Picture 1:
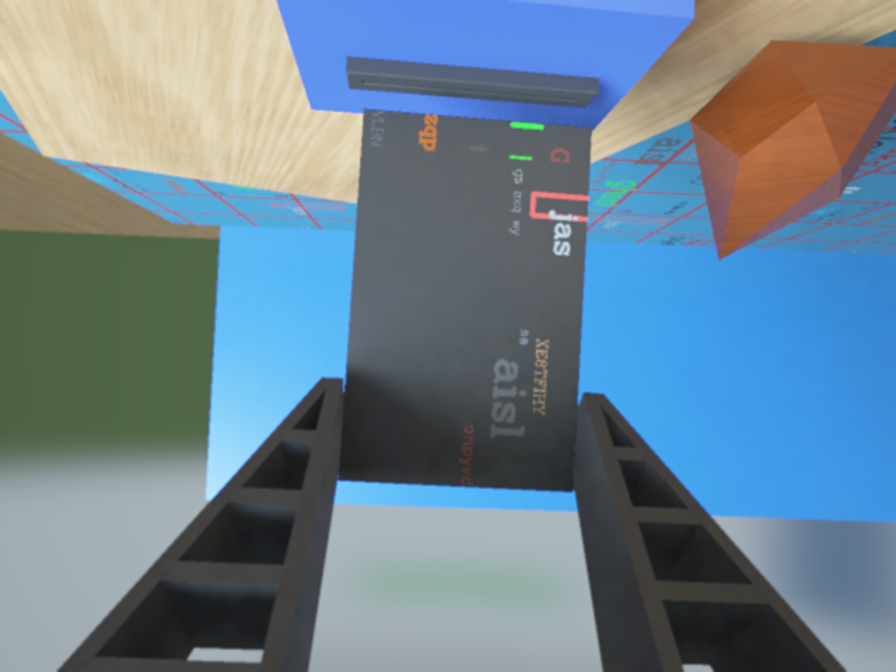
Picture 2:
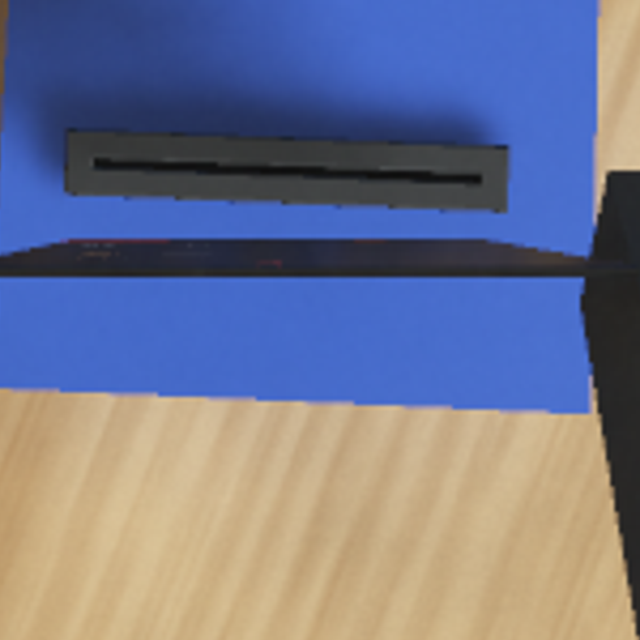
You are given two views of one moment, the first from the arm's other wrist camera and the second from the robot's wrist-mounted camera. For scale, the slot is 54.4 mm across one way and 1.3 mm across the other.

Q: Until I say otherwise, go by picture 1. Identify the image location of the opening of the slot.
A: [472, 91]
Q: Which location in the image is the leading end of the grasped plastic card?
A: [478, 118]
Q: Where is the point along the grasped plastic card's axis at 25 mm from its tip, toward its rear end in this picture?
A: [472, 223]
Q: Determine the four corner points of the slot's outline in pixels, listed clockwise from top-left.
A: [367, 81], [573, 98], [572, 100], [367, 84]
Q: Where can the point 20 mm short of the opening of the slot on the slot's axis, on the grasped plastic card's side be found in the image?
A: [469, 169]
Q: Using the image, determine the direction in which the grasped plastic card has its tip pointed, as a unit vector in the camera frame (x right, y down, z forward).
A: [0.06, -1.00, 0.04]
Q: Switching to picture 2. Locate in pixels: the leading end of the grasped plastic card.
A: [278, 242]
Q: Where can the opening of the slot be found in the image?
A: [286, 170]
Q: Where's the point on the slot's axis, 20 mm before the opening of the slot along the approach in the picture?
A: [285, 167]
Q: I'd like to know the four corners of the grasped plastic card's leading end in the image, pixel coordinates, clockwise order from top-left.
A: [85, 238], [471, 238], [471, 245], [85, 245]
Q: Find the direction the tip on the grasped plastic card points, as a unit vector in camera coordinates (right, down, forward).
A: [0.00, 0.10, 0.99]
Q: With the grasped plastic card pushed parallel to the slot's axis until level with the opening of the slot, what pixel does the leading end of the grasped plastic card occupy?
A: [279, 239]
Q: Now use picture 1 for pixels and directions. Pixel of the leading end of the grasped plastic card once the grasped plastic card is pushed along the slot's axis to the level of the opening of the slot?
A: [480, 73]
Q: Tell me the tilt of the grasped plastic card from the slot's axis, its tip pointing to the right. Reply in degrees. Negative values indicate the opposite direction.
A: 1
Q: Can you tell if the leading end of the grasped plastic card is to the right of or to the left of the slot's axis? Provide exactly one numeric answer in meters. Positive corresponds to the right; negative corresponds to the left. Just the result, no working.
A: 0.0019
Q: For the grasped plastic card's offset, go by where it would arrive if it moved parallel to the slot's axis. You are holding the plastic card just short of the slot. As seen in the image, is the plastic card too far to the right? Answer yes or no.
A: Yes
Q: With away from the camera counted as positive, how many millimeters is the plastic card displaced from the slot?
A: -9.6 mm
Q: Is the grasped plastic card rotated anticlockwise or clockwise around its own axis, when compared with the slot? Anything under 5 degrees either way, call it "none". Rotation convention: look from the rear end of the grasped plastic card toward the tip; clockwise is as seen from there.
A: none
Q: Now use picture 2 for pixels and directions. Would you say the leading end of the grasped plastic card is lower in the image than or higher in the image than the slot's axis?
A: Lower
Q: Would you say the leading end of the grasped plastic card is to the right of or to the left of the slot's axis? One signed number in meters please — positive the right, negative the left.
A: -0.0010
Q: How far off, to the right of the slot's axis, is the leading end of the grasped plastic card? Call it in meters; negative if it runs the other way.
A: -0.0010
